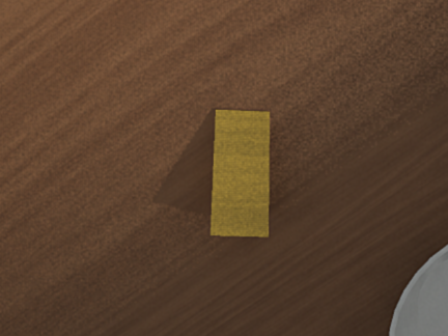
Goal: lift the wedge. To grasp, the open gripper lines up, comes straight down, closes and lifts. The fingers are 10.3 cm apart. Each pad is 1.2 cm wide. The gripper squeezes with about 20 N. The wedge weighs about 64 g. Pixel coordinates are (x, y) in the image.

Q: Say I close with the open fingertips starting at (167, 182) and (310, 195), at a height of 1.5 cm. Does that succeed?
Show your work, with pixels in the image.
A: Way in: clear.
The fingers overlap it by 1.8 cm from their tips.
Width at the pads: 3.8 cm
Once gripped, the pads press on it head-on.
Weight: about 64 g
Center of mass: (240, 185), 0.3 cm horizontally from the middle of where it's gripped
The pads can hold that.
Answer: Yes.
